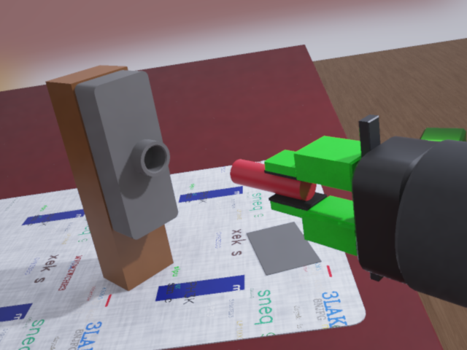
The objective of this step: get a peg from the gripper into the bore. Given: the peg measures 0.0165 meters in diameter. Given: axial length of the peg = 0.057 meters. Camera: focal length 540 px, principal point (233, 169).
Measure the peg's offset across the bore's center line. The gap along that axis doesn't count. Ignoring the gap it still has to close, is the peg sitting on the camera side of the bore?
No
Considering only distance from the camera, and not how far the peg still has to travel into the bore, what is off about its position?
It is too far from the camera
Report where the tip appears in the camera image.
(238, 171)
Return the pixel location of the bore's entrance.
(155, 159)
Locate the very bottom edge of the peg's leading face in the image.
(236, 184)
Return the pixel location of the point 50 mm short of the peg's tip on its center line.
(299, 184)
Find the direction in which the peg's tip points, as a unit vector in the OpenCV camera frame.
[-0.71, -0.15, 0.69]
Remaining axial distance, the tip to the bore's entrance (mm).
84.4 mm
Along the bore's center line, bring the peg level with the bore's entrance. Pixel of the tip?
(160, 154)
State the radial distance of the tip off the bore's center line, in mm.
5.3 mm
